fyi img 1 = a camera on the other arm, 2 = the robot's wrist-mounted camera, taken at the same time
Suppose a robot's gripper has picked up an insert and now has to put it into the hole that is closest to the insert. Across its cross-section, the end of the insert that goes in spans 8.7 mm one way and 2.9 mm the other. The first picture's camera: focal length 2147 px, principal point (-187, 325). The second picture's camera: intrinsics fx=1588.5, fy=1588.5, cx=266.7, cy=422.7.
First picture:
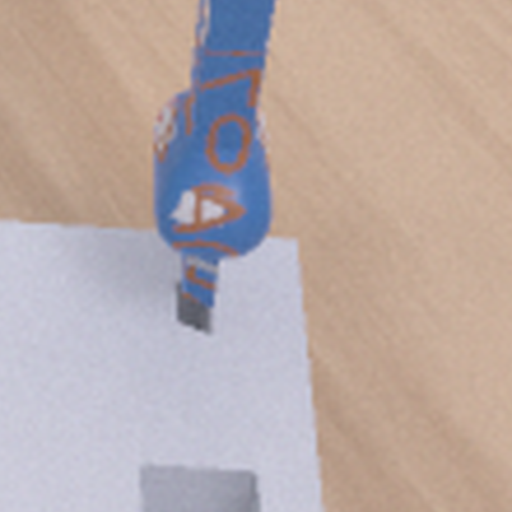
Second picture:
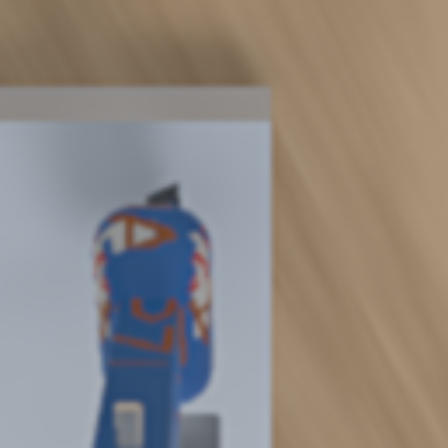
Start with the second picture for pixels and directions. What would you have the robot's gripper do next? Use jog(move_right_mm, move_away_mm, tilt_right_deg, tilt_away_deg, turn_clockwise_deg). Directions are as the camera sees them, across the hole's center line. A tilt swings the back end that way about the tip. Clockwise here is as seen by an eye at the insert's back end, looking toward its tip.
jog(0.0, 0.0, 0, 0, 0)
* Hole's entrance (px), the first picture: (193, 302)
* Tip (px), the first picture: (196, 279)
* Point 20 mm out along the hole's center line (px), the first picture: (216, 135)
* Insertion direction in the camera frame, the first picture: [0.01, 0.76, 0.65]
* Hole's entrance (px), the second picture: (163, 224)
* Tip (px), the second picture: (162, 239)
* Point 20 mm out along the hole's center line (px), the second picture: (152, 333)
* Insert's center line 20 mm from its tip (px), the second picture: (150, 351)
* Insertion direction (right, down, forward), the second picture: [0.00, -0.59, 0.81]
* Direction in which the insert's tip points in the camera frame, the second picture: [0.00, -0.59, 0.81]
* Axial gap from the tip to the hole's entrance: 3 mm
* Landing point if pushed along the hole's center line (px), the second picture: (163, 224)
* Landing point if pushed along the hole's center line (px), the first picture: (193, 302)
